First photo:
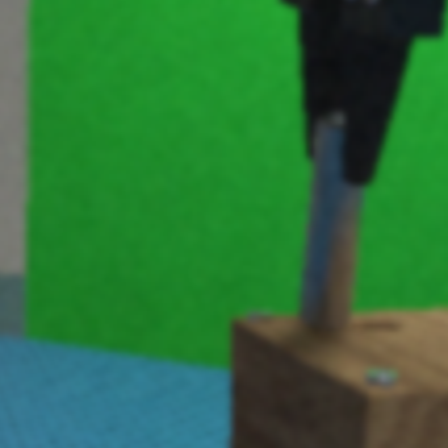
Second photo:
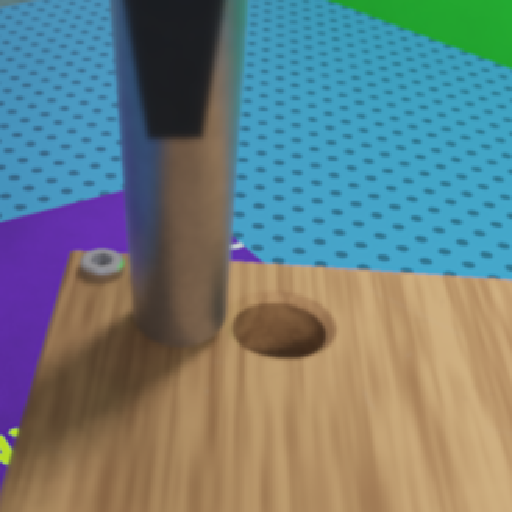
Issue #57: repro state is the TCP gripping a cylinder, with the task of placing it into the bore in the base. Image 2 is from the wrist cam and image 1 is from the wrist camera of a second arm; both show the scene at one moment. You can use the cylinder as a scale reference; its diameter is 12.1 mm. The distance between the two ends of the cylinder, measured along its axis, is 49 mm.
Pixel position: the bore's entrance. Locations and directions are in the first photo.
(372, 323)
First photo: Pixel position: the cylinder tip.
(323, 321)
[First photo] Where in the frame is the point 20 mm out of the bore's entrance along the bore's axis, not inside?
(374, 240)
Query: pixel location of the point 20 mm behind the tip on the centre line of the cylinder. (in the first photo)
(332, 241)
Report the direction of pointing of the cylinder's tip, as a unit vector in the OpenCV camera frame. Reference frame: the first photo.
[-0.05, 0.96, 0.27]
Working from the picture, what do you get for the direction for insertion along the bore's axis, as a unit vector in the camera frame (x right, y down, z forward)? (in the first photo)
[-0.01, 1.00, 0.02]
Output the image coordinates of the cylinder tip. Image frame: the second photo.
(179, 313)
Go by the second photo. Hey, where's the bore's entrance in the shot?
(279, 323)
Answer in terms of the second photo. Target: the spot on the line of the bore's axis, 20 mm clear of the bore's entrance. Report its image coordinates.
(300, 184)
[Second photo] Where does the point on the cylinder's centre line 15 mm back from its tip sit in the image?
(179, 230)
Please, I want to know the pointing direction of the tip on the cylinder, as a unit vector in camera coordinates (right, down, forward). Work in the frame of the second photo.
[0.02, 0.56, 0.83]
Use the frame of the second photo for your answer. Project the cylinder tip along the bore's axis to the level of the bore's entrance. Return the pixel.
(179, 322)
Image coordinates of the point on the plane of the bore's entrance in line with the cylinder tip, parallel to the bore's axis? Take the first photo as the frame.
(323, 327)
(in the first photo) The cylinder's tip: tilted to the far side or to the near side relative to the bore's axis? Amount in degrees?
far side, 13.6°
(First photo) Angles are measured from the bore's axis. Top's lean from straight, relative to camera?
13.6° toward the camera.
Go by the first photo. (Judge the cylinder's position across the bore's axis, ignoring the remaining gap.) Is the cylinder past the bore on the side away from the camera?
No
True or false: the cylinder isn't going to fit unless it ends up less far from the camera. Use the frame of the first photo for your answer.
False
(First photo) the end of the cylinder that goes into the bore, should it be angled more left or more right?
right
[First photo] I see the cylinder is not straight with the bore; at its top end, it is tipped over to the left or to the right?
It is tipped to the right.
